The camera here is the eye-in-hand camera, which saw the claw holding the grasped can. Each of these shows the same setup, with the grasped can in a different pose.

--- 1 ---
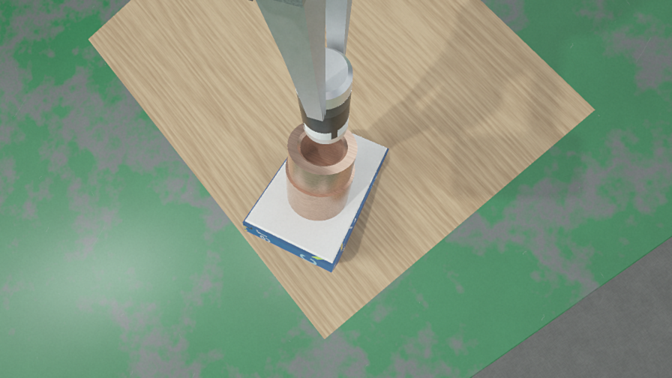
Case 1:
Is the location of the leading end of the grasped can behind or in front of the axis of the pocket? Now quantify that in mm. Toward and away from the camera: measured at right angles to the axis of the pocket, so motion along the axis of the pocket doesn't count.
6 mm in front
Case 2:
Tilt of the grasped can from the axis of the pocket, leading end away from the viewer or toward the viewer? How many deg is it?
17° away
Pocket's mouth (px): [322, 145]

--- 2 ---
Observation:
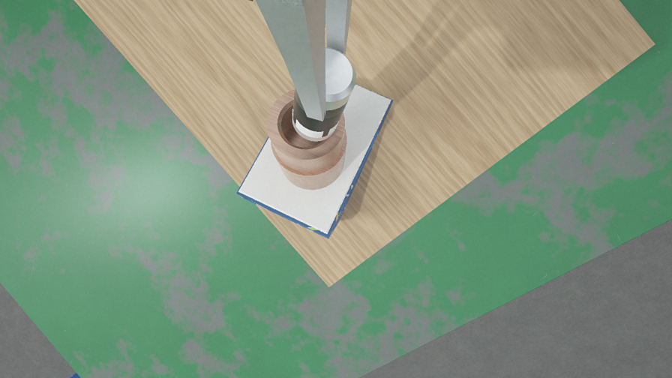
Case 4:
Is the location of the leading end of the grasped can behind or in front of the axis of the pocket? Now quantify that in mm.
2 mm in front
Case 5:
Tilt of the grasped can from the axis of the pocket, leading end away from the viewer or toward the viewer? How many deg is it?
4° away
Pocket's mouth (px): [305, 122]

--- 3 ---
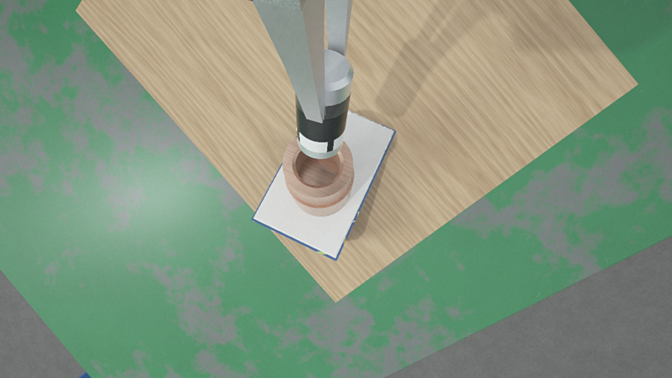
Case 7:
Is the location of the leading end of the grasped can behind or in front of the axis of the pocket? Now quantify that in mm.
2 mm behind
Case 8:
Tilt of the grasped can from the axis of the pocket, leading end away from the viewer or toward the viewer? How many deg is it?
15° toward
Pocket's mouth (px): [317, 163]
